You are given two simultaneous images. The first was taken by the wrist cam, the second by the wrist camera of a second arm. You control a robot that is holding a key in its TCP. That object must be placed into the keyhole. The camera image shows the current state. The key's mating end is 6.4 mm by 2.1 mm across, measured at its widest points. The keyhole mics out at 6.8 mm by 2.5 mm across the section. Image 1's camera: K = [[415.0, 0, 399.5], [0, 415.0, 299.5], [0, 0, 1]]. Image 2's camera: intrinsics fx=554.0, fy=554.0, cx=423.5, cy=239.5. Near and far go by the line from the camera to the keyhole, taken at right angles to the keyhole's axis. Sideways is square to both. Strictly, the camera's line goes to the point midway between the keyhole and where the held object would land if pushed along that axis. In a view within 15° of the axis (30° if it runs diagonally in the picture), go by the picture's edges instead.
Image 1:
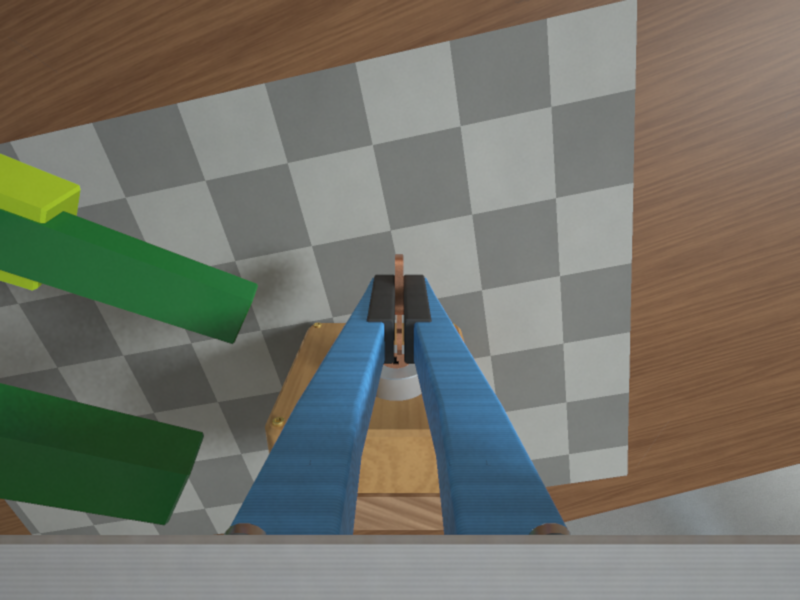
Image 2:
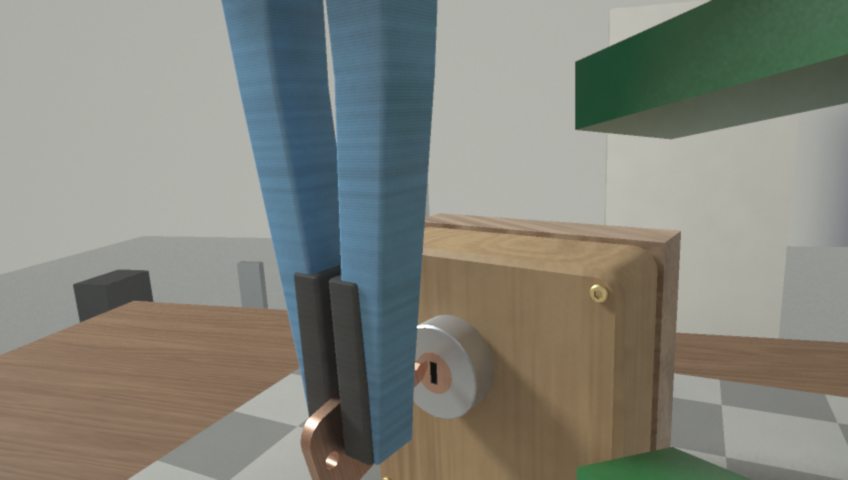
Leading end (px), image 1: [399, 360]
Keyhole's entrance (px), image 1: [396, 360]
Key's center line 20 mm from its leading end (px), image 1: [399, 313]
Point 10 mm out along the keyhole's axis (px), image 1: [396, 339]
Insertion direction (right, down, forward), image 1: [0.00, 0.92, 0.39]
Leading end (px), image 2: [424, 362]
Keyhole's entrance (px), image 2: [433, 373]
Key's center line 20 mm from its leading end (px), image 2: [379, 406]
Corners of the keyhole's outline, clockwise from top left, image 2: [429, 361], [436, 362], [437, 385], [430, 383]
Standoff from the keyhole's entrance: 2.3 mm
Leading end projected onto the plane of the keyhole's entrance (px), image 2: [429, 359]
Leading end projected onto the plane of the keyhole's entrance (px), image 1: [399, 365]

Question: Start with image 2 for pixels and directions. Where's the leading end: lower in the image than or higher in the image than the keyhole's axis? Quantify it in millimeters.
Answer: 3.9 mm higher

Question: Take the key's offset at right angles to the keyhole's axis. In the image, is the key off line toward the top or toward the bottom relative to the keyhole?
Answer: Toward the top

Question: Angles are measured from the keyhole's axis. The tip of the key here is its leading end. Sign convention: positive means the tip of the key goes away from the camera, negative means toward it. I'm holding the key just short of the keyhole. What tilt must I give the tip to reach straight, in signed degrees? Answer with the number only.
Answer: 8

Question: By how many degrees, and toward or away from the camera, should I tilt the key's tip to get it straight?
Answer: 8 degrees, away from the camera.

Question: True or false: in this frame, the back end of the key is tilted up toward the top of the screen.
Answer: False

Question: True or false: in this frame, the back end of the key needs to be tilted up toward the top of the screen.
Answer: True
